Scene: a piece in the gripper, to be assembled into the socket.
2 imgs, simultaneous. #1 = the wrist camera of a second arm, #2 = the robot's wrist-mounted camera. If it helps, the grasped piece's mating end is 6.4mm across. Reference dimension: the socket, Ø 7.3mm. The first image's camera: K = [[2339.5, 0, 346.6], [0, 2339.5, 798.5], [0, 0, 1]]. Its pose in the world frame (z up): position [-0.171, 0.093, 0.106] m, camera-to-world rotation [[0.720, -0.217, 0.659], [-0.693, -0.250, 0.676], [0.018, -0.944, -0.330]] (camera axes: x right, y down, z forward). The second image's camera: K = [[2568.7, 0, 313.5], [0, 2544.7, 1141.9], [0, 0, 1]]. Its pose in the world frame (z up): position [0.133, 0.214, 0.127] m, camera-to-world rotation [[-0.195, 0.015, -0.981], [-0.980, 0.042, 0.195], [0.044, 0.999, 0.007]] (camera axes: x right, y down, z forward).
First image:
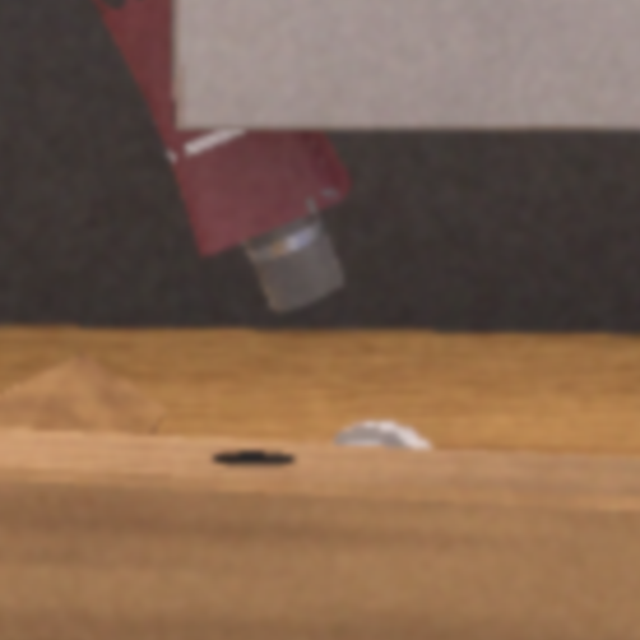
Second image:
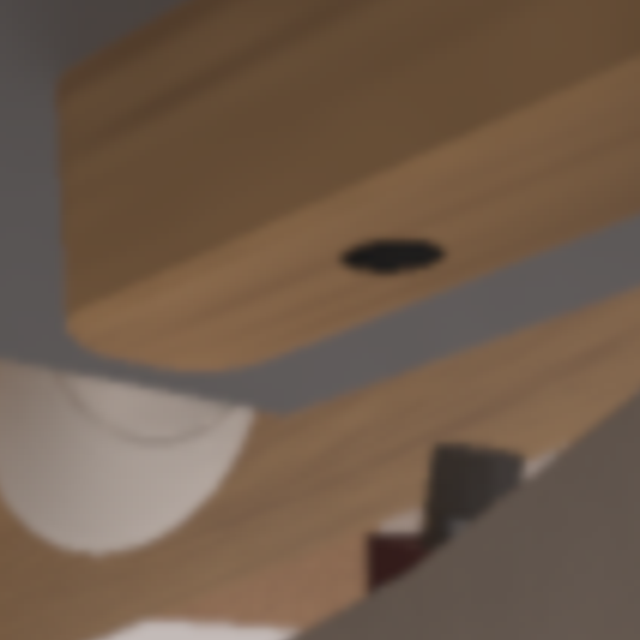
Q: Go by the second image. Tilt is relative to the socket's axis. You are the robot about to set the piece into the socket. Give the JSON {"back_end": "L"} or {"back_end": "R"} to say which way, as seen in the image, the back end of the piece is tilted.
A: {"back_end": "L"}

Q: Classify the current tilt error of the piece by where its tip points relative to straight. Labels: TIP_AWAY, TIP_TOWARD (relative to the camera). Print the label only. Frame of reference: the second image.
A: TIP_TOWARD

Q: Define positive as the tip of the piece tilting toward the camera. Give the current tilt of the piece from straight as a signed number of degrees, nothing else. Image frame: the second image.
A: 21

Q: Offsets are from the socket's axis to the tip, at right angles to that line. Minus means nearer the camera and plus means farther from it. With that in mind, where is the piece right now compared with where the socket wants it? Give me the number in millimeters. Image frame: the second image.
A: -1.9 mm

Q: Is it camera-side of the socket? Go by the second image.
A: Yes.

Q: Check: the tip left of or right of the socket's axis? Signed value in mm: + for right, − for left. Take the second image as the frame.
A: 5.3

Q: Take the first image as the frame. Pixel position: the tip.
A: (309, 296)

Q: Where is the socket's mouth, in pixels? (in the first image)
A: (253, 458)

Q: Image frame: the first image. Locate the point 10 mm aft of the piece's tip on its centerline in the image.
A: (261, 180)

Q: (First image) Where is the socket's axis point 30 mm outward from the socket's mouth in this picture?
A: (255, 89)

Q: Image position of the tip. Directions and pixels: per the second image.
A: (479, 450)

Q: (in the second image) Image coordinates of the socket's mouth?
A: (392, 256)

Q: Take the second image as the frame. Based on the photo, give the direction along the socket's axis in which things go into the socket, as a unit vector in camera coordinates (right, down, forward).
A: [-0.04, -1.00, -0.01]

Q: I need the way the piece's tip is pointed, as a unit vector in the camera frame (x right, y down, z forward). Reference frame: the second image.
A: [0.13, -0.92, -0.37]

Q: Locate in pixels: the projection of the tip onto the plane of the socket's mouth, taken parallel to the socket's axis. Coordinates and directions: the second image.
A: (470, 241)

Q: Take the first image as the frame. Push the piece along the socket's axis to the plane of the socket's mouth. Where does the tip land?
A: (307, 466)
